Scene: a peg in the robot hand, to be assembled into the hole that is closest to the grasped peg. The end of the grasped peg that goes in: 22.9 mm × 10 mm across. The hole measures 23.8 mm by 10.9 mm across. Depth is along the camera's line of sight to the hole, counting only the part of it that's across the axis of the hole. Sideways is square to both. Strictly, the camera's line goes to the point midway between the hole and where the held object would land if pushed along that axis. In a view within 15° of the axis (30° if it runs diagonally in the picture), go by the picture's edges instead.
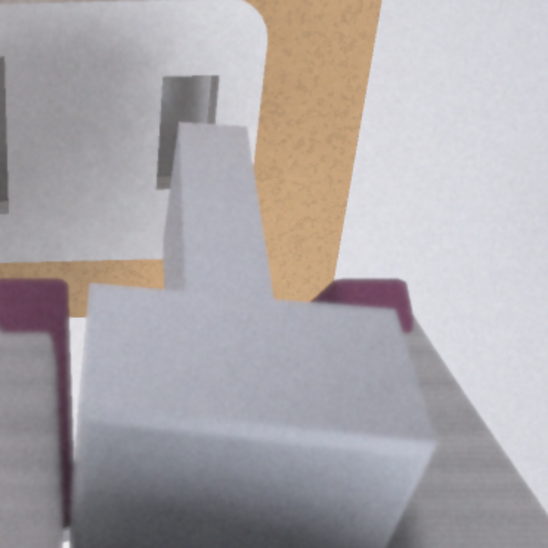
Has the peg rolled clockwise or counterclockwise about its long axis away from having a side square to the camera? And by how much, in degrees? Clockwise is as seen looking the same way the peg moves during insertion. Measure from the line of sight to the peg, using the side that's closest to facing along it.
clockwise, 11°
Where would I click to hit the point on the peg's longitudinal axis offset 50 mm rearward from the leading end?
(221, 441)
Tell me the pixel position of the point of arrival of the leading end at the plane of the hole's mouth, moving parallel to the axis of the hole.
(165, 114)
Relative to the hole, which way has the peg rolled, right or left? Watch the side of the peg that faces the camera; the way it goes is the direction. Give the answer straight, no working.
right
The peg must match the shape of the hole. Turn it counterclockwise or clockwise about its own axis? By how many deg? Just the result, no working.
counterclockwise, 2°
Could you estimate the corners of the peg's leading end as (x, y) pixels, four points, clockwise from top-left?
(181, 123), (243, 127), (221, 240), (166, 235)
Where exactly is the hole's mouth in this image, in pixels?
(186, 134)
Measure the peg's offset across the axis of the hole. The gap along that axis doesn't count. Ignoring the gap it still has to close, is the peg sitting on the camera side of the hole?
Yes
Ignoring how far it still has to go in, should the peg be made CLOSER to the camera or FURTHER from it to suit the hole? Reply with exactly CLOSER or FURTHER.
FURTHER
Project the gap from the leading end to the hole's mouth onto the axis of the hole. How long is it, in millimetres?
33.5 mm
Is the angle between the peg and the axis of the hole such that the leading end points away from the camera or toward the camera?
toward
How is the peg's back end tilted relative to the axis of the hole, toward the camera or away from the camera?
away
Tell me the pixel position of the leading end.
(202, 184)
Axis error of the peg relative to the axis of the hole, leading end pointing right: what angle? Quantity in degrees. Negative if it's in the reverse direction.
13
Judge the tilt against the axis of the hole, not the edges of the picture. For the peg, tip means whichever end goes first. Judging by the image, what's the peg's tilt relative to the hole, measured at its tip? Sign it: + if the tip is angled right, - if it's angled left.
13°
